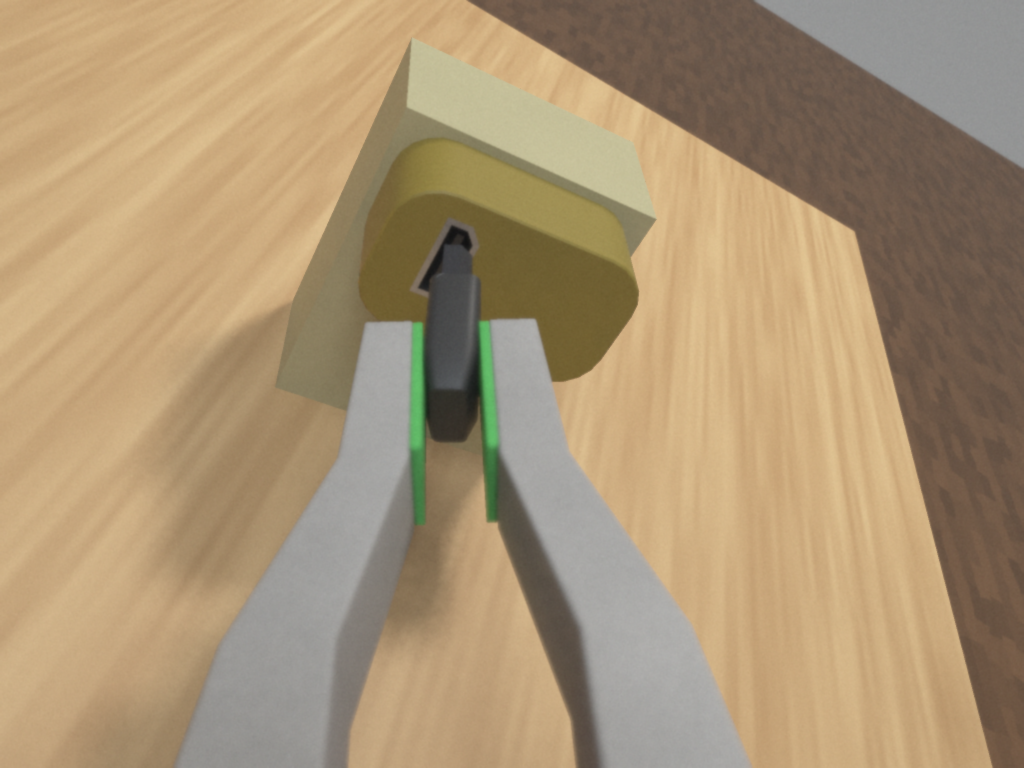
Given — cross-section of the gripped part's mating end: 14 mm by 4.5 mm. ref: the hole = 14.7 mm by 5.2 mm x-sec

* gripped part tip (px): [459, 277]
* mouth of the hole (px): [447, 262]
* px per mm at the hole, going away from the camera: 4.8
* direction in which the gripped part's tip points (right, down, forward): [0.01, -0.71, 0.70]
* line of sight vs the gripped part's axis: 39°
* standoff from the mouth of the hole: 9.7 mm
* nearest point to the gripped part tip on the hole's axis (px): [447, 293]
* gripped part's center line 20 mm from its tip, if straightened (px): [460, 351]
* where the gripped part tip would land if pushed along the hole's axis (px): [458, 246]
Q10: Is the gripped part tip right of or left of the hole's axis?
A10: right
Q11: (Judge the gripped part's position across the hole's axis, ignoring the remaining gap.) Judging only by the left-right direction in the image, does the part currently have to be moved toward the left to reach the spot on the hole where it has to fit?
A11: Yes
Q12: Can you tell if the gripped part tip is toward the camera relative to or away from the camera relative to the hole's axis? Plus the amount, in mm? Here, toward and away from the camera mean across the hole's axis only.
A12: 3.3 mm toward
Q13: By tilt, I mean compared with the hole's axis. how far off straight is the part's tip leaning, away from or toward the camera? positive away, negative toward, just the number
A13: -5°
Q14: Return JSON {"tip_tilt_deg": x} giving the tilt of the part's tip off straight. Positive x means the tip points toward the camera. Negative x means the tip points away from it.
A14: {"tip_tilt_deg": 5}
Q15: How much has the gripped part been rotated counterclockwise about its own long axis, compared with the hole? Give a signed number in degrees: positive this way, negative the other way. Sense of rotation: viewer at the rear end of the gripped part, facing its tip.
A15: 26
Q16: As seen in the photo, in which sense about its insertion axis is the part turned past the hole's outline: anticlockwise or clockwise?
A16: anticlockwise
